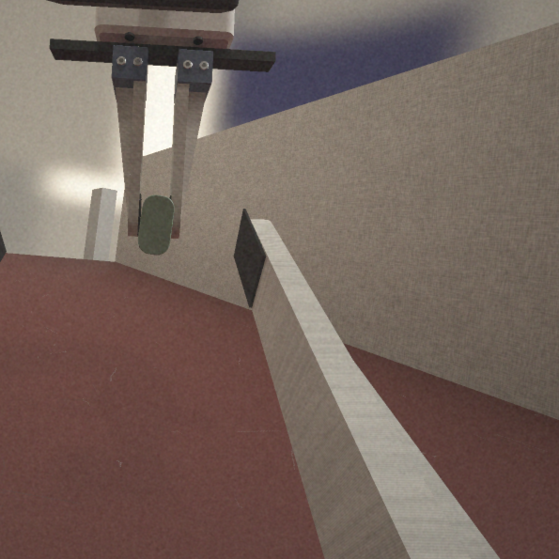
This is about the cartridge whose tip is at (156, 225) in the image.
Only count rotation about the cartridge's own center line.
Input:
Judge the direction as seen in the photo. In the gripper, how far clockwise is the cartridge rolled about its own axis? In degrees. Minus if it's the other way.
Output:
4
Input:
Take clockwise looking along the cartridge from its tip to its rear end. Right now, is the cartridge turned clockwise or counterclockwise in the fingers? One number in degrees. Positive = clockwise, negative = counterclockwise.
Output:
4
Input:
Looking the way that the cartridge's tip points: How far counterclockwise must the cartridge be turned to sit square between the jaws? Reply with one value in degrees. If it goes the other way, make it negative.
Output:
-4
